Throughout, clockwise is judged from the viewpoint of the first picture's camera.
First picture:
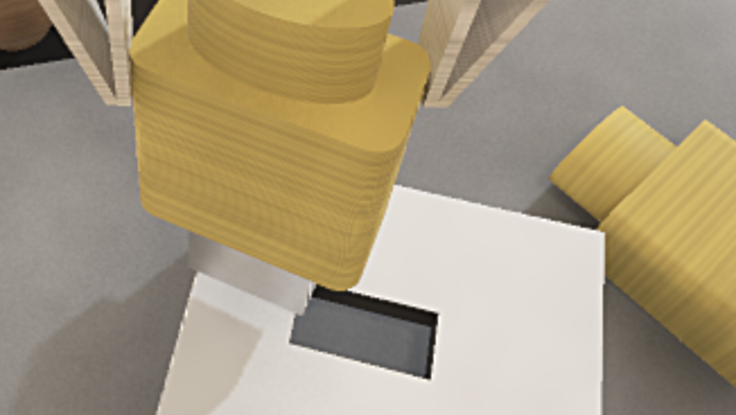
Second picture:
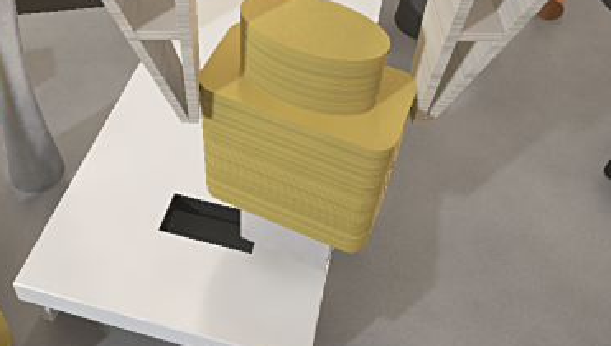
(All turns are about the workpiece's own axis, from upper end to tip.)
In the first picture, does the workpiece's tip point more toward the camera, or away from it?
away
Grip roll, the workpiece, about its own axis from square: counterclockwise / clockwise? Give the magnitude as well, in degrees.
24.7° clockwise
